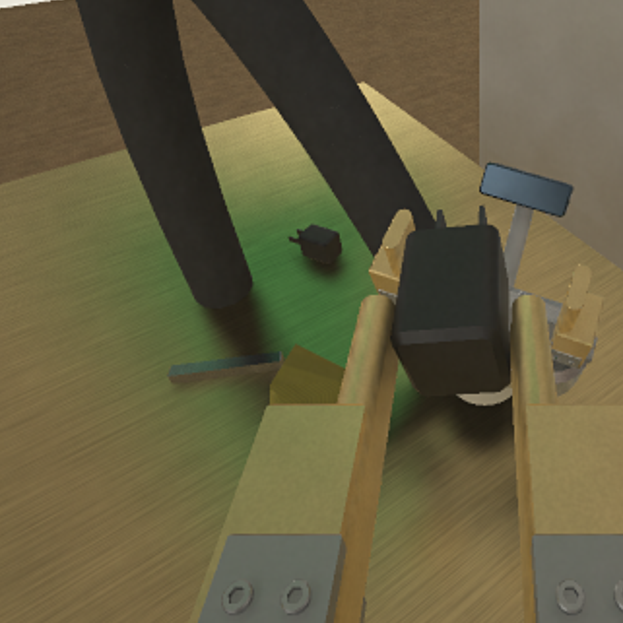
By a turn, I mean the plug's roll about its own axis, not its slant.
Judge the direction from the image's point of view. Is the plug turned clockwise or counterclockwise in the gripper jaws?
counterclockwise

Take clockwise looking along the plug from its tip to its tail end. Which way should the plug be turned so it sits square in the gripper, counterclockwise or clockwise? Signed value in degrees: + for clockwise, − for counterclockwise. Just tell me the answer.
-9

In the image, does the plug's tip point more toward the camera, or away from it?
away
